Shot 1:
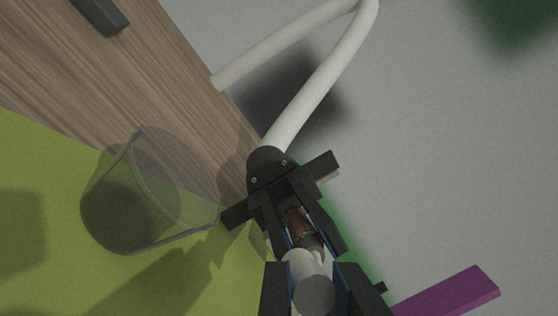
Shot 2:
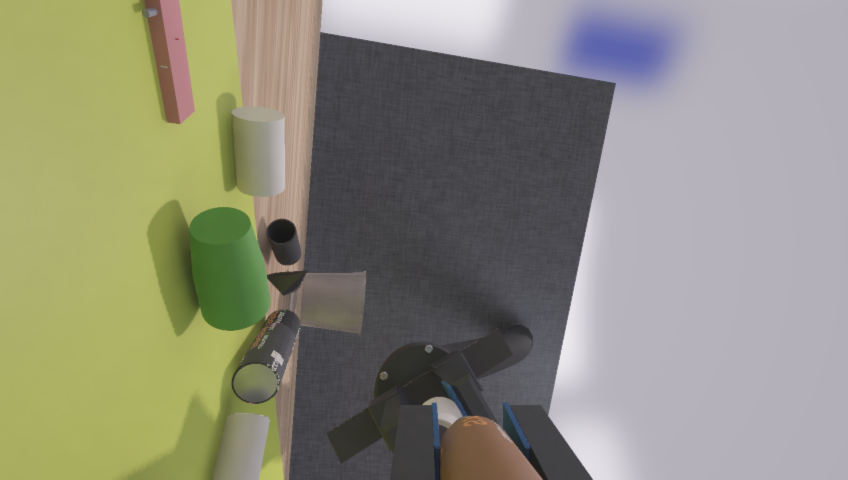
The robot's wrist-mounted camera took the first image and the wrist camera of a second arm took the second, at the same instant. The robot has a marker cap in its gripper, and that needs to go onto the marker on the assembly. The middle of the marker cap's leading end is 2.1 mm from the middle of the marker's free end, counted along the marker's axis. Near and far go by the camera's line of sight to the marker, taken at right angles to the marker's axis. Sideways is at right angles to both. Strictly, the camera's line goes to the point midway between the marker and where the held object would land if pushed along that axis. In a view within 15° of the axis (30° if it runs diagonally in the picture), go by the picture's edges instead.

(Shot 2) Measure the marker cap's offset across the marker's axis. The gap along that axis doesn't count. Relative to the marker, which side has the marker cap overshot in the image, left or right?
Left
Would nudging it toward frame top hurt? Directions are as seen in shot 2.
No
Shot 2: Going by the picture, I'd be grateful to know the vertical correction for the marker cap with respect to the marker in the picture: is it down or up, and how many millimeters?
Up, 6.0 mm
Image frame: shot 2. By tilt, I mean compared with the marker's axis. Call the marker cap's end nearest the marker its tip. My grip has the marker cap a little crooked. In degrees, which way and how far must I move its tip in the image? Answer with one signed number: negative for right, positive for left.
-5°
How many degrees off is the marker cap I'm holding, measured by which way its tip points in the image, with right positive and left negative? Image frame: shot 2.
-5°
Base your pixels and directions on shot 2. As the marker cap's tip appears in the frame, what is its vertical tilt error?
Tip tilted down
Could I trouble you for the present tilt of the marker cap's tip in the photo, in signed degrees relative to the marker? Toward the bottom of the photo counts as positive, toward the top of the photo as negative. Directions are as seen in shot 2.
+3°
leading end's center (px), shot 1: (297, 265)
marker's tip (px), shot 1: (318, 264)
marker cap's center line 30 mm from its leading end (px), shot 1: (314, 296)
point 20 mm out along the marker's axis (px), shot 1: (327, 282)
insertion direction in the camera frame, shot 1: [-0.06, -0.02, 1.00]
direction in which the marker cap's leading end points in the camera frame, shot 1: [-0.17, -0.03, 0.99]
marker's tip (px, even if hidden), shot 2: (465, 429)
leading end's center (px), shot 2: (435, 448)
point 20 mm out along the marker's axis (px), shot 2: (459, 416)
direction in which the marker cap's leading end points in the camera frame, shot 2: [-0.09, -0.15, -0.98]
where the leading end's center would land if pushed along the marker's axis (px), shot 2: (435, 450)
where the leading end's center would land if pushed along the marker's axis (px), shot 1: (297, 263)
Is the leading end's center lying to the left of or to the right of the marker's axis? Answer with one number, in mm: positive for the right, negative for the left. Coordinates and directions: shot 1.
-10.1
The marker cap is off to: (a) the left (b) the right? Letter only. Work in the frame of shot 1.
a
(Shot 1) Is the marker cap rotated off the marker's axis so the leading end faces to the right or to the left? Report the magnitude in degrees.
left, 6°
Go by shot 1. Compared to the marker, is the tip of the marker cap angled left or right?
Left.
